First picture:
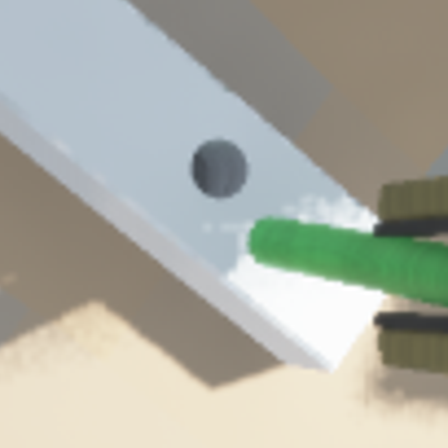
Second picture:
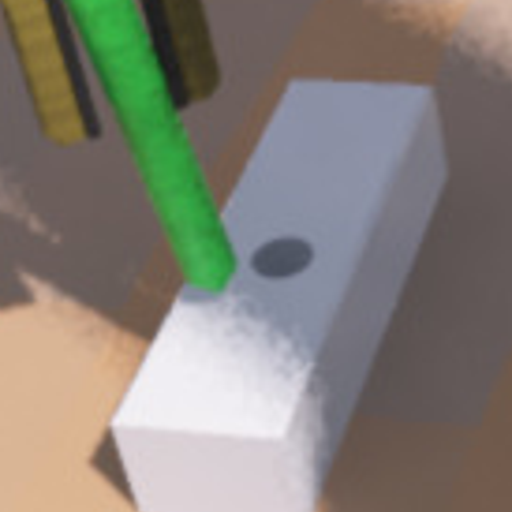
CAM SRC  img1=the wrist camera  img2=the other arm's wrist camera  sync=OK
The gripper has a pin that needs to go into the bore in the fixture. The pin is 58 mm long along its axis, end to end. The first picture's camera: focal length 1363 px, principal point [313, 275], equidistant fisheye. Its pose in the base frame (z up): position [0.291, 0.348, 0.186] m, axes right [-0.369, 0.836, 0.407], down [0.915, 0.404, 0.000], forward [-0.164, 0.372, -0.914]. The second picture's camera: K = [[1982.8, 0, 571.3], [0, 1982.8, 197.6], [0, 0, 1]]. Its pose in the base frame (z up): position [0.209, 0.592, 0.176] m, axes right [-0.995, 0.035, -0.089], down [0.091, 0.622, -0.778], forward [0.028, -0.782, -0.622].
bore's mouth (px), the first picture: [219, 168]
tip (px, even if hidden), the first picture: [255, 239]
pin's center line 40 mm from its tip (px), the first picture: [428, 271]
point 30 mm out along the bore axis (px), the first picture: [311, 149]
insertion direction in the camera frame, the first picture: [-0.41, 0.00, 0.91]
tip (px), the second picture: [219, 288]
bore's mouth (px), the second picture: [282, 257]
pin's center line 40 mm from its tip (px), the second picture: [120, 52]
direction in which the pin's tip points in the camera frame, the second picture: [0.14, 0.68, 0.72]
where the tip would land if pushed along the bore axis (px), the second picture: [223, 302]
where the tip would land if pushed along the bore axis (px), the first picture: [249, 239]
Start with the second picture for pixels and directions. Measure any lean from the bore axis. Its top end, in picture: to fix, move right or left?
right
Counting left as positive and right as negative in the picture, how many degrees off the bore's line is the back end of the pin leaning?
5°
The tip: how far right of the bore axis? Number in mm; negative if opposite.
-8.5
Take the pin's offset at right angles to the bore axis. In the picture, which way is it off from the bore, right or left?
left
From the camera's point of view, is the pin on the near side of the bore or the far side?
The near side.
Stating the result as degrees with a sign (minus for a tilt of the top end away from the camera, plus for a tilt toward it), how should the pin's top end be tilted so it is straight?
-7°
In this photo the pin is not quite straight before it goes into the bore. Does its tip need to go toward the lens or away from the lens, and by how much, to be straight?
Toward the lens, 7°
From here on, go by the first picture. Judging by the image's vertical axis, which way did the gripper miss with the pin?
Down
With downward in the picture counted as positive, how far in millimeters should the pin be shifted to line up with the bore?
-9.8 mm
